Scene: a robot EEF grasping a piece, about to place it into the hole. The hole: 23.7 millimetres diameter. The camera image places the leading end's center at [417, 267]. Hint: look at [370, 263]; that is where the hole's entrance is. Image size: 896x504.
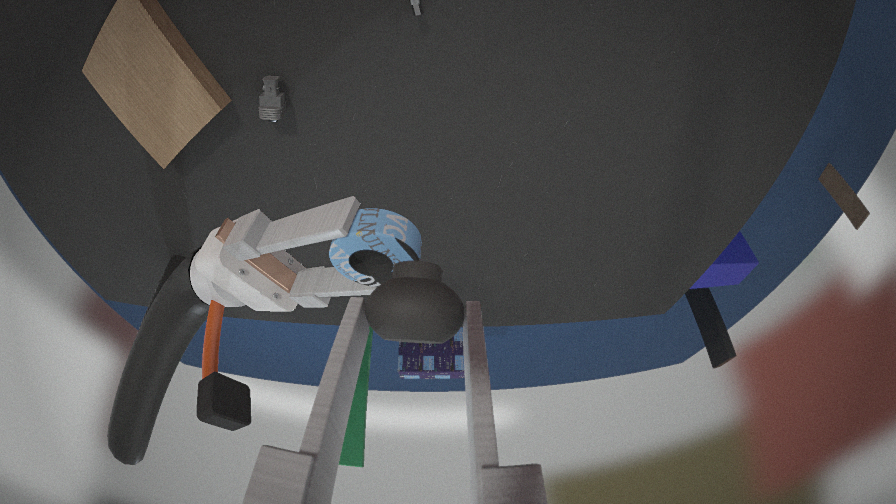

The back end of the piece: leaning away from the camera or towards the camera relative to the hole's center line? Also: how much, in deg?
away, 19°
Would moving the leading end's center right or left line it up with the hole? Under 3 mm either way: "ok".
left
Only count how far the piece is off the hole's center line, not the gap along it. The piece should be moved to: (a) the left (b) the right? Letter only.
a
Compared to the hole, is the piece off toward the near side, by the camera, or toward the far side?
Toward the near side, 14.1 mm.
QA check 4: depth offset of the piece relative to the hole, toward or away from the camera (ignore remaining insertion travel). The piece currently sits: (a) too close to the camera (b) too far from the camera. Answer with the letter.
a
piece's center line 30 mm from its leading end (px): [413, 331]
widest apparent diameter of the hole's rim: 46 px
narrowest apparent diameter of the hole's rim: 26 px
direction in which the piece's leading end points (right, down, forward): [0.04, -0.95, 0.32]
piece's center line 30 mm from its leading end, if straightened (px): [413, 326]
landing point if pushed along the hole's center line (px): [419, 253]
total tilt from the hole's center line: 19°
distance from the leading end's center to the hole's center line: 27.1 mm
